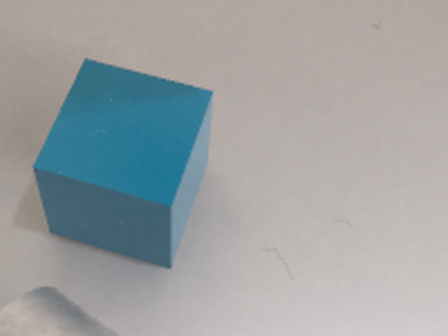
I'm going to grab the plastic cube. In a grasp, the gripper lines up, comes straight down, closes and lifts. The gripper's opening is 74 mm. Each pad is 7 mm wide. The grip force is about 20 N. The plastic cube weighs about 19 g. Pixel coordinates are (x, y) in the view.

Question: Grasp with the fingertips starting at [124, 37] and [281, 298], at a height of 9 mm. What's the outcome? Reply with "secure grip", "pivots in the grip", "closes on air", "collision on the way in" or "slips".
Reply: slips
